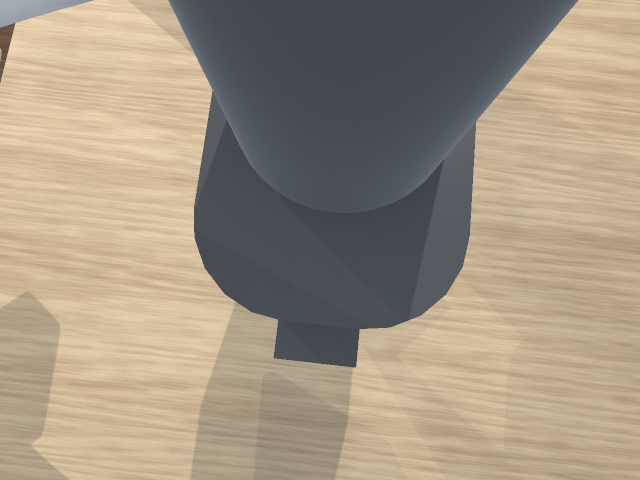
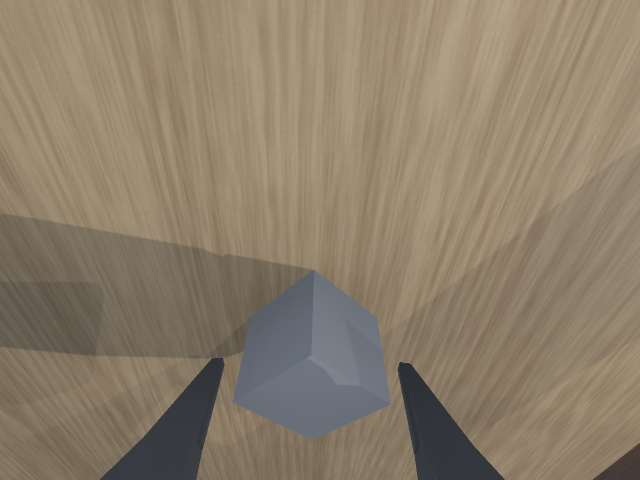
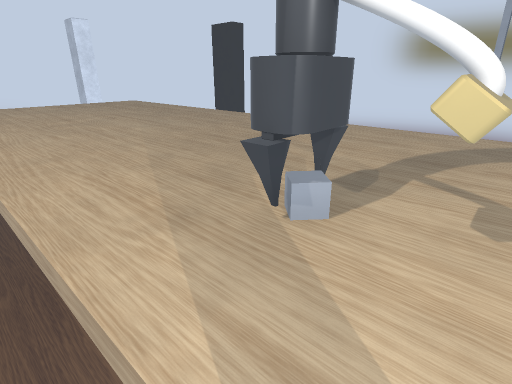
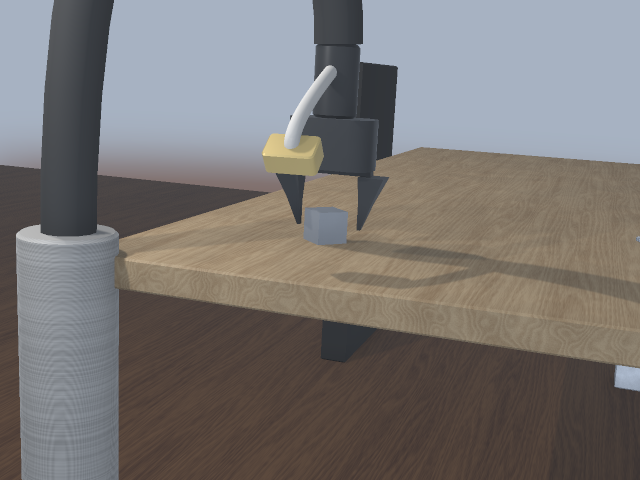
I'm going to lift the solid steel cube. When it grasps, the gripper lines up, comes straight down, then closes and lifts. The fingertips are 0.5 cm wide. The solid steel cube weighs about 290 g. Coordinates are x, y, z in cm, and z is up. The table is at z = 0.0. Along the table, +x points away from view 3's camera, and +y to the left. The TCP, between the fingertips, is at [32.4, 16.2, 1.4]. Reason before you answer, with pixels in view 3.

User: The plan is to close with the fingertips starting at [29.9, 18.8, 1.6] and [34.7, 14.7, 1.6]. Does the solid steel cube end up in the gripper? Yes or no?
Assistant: Open fingertips: [270, 202] and [310, 183]
Their height above the table: 1.6 cm
Way in: clear.
The fingers overlap it by 1.7 cm from their tips.
They meet a corner or a slope.
That's too steep for friction to hold.
Answer: No
